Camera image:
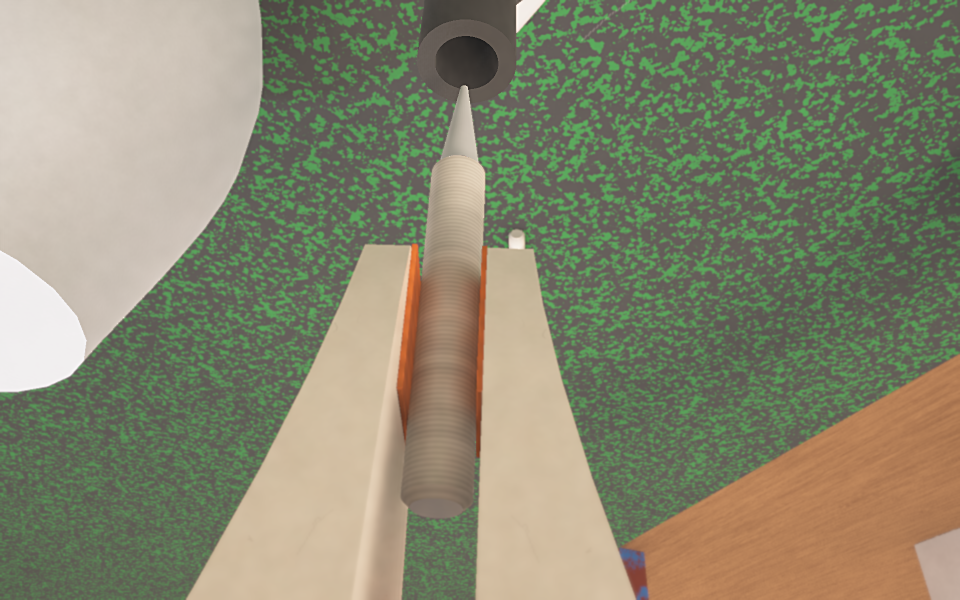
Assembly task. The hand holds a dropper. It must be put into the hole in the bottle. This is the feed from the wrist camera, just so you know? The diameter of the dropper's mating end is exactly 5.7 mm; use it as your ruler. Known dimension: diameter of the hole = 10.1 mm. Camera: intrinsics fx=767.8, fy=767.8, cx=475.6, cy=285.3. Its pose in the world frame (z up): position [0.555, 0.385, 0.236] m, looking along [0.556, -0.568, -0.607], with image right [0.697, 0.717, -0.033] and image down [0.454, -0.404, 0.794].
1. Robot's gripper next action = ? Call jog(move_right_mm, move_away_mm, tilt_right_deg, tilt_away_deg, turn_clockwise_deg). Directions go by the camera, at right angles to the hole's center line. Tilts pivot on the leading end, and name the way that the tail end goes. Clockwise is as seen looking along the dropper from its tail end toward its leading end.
jog(0.1, 1.1, 0, 0, 0)
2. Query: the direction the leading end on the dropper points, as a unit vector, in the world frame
[0.00, 0.00, -1.00]
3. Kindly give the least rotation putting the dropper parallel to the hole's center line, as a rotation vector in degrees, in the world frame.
[0, 0, 0]
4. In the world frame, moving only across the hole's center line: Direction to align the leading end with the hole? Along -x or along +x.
+x
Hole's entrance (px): [466, 63]
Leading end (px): [464, 88]
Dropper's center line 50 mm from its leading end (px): [445, 375]
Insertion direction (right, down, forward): [0.03, -0.79, 0.61]
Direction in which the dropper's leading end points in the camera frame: [0.03, -0.79, 0.61]
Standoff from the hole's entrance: 8 mm
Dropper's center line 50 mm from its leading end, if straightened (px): [445, 375]
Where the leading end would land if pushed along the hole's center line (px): [466, 57]
